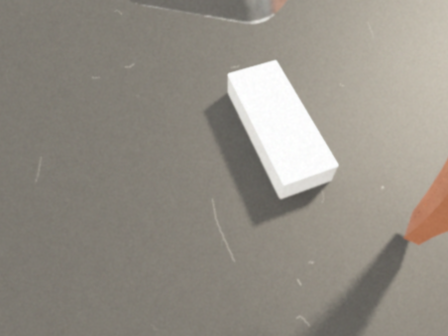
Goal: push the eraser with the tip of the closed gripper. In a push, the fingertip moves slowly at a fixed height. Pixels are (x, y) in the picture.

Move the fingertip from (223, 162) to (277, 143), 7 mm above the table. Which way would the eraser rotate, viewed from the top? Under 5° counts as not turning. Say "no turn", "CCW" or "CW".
CCW
